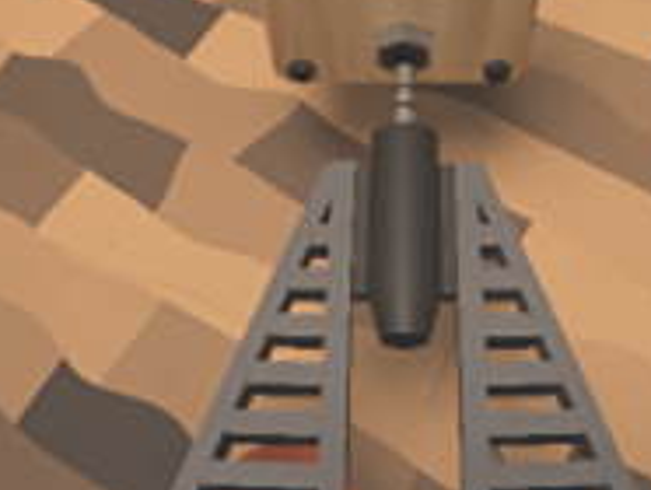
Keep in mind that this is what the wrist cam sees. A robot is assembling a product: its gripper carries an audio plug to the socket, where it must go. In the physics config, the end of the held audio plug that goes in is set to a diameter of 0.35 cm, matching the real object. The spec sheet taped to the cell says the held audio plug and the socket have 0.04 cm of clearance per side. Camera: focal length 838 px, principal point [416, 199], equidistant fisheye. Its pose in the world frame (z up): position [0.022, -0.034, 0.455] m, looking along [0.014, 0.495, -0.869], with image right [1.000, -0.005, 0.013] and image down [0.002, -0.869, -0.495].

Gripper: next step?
It's lined up and straight, so push it straight in.
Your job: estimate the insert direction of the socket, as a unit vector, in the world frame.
[0.00, 1.00, 0.00]
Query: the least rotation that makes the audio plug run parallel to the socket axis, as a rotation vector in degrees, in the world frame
[0, 0, 0]
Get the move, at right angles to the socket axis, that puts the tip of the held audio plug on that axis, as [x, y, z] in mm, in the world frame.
[-0.2, 0.0, -0.3]
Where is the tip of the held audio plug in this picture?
[404, 69]
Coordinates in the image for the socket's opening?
[403, 58]
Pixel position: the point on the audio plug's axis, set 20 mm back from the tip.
[404, 174]
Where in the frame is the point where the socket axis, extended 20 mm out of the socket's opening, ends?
[403, 160]
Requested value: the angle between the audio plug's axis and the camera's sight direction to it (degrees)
51
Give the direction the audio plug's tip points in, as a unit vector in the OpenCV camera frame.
[-0.01, -0.87, 0.50]
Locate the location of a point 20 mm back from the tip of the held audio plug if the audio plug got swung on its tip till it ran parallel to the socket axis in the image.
[404, 174]
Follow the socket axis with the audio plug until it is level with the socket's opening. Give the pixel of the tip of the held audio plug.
[404, 56]
